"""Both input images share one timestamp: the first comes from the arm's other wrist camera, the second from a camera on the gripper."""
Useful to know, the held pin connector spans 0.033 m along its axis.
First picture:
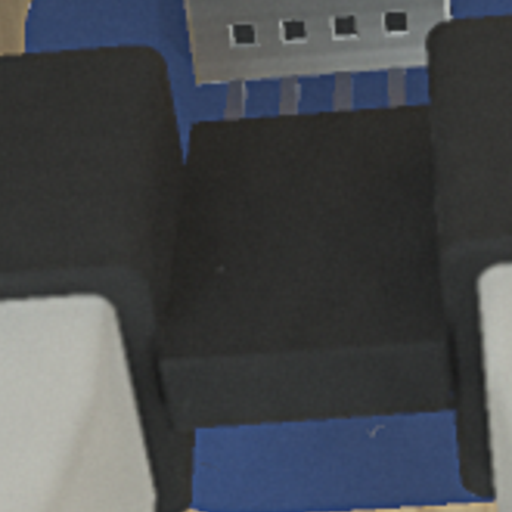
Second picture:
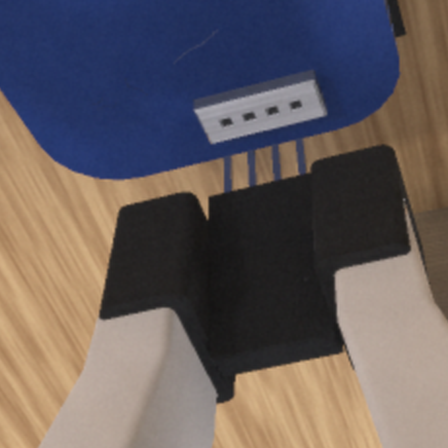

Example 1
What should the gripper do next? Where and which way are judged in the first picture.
It's lined up and straight, so push it straight in.
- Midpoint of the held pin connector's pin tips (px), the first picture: (316, 80)
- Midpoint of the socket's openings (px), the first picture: (319, 29)
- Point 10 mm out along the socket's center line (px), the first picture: (317, 101)
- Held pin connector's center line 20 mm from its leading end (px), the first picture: (311, 250)
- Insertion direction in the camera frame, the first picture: [0.02, -0.43, 0.90]
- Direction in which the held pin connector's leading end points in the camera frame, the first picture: [0.02, -0.43, 0.90]
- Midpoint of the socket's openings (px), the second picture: (261, 114)
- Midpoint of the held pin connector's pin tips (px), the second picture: (263, 149)
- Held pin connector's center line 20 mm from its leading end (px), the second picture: (271, 266)
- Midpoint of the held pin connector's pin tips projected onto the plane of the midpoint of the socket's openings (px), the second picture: (261, 114)
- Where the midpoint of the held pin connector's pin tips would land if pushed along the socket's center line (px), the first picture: (318, 30)
